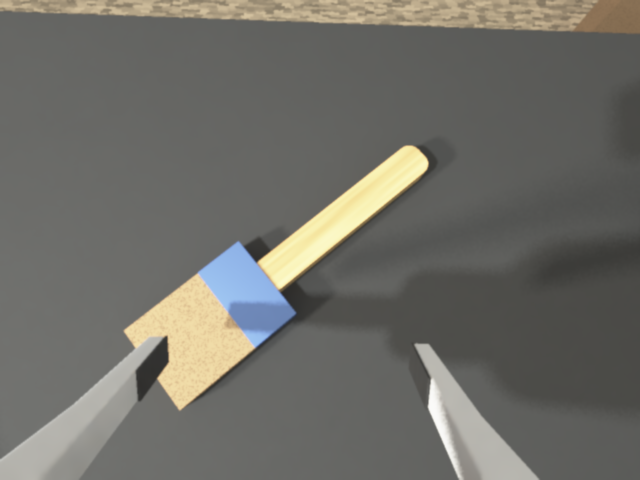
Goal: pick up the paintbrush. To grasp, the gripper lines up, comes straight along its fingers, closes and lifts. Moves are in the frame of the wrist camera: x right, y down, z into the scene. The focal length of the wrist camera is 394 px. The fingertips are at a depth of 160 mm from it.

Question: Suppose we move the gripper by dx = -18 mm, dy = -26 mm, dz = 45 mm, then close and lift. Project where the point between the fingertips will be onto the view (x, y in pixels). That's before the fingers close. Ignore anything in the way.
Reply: [262, 277]

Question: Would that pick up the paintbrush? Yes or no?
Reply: Yes
